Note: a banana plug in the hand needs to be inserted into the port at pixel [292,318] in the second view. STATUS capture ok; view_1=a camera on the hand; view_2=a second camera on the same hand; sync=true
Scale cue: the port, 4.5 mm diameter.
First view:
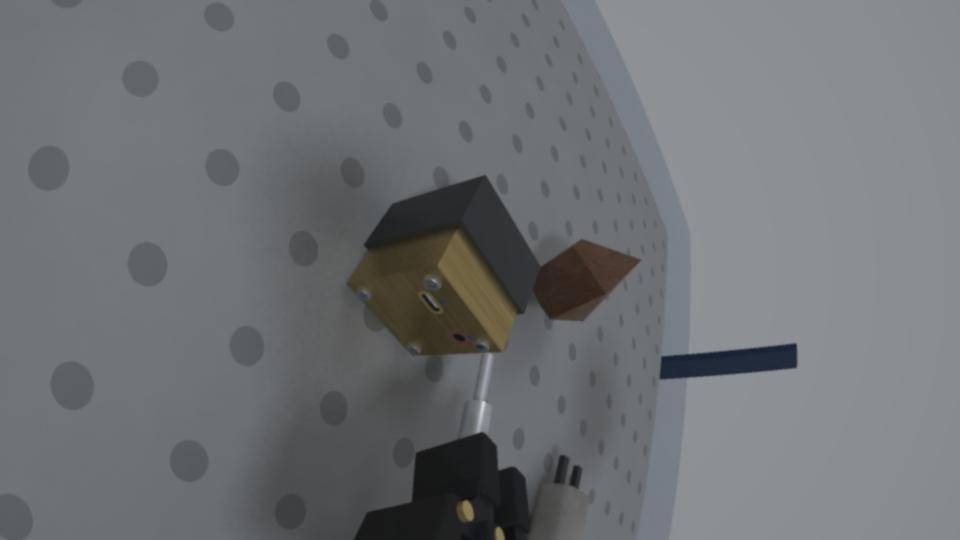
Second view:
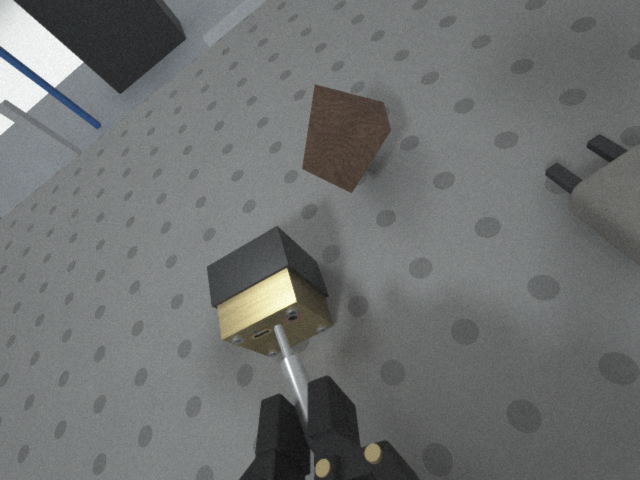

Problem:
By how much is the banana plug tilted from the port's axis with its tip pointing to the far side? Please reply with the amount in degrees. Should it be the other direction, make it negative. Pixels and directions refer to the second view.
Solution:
8.1

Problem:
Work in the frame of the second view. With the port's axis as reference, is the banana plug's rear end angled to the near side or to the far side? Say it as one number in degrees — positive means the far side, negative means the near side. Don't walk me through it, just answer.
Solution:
-8.1

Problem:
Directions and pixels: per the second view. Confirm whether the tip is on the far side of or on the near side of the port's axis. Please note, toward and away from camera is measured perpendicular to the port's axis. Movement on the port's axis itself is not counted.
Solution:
near side

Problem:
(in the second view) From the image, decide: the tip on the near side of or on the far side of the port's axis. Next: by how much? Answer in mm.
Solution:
near side, 14.3 mm
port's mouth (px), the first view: [459, 337]
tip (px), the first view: [488, 354]
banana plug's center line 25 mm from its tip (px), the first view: [474, 426]
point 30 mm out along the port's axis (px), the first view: [427, 409]
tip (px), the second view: [277, 326]
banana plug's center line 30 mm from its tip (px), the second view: [300, 387]
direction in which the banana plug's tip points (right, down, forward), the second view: [-0.37, -0.65, 0.66]
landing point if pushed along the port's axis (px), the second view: [273, 309]
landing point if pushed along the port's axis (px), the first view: [496, 333]
